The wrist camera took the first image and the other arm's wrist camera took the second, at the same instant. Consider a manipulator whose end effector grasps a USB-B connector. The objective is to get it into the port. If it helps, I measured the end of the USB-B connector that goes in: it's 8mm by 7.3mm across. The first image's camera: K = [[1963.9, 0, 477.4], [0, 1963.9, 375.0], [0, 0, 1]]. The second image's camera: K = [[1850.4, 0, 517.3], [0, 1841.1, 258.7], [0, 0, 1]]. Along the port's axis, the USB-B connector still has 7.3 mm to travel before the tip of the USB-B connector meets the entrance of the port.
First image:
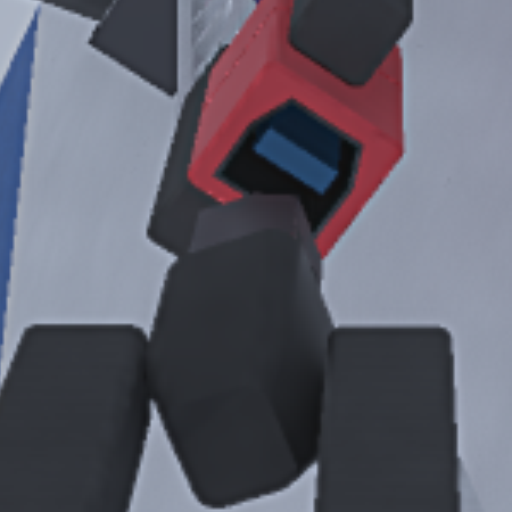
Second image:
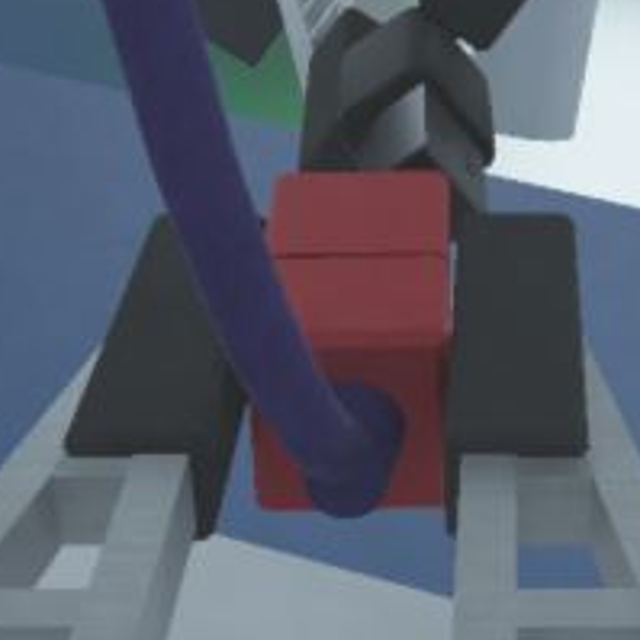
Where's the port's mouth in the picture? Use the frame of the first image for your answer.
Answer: [295, 165]
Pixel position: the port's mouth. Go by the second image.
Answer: [364, 251]
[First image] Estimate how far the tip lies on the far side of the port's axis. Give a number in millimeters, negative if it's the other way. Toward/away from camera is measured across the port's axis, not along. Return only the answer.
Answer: 3.4
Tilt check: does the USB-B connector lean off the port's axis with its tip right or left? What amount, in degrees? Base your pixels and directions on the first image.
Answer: 0.8° right
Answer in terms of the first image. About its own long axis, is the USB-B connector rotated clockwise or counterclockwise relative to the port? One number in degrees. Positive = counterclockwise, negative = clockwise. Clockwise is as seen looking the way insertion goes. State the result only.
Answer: -35.6
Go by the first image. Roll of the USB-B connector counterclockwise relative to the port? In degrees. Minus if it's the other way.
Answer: -35.6
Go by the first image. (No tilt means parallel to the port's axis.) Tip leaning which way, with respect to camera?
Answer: Away from the camera.
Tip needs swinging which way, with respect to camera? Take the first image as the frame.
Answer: Toward the camera.
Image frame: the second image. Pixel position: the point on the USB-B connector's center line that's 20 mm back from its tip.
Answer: [416, 104]
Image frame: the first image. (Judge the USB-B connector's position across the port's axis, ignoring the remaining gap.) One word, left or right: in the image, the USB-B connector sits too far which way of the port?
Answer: left
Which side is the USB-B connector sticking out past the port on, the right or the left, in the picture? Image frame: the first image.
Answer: left
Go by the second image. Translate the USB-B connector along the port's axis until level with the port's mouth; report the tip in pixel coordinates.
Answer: [417, 252]
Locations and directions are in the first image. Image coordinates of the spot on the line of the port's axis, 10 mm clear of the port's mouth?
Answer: [290, 217]
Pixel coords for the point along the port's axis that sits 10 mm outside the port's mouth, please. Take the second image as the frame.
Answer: [369, 193]
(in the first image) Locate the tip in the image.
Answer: [264, 242]
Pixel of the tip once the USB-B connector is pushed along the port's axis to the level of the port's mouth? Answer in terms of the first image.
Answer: [269, 203]
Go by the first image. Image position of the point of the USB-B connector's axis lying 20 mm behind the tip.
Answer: [245, 360]
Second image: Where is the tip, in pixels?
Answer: [418, 209]
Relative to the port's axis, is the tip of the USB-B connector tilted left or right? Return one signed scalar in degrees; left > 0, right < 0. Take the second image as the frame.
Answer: -1.2
